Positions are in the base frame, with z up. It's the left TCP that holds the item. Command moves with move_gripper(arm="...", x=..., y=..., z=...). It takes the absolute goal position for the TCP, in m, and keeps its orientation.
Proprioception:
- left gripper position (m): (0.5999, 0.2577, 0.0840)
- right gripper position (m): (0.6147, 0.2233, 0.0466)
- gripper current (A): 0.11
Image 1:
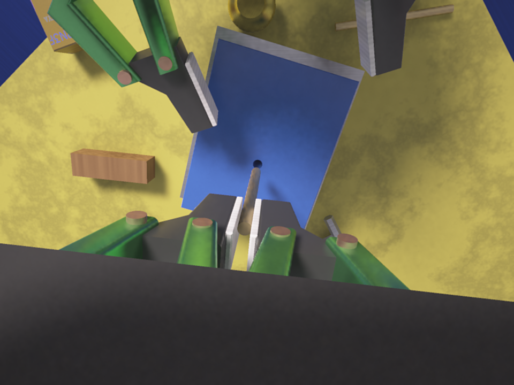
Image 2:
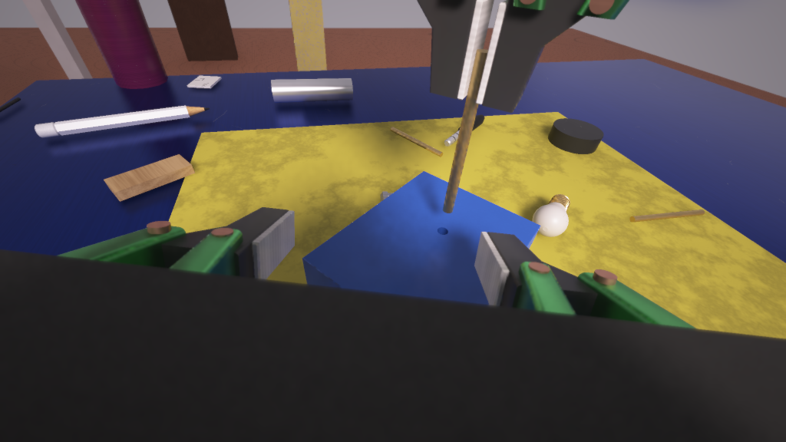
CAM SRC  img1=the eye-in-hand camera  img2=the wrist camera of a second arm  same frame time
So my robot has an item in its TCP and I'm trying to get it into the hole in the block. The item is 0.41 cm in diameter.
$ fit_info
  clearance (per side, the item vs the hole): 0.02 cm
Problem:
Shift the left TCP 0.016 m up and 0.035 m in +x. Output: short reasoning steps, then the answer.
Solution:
Now at (0.5999, 0.2577, 0.0840)
Move by (0.0350, 0.0000, 0.0160)
x: 0.5999 + 0.0350 = 0.6349
y: 0.2577 + 0.0000 = 0.2577
z: 0.0840 + 0.0160 = 0.1000
=> move_gripper(arm="left", x=0.6349, y=0.2577, z=0.1000)
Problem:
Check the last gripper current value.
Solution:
0.11 A
